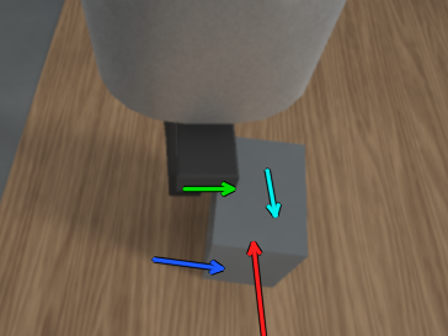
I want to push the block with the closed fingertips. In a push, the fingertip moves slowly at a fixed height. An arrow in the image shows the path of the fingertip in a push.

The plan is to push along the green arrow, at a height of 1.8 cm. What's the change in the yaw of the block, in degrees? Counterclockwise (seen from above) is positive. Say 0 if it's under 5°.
-30
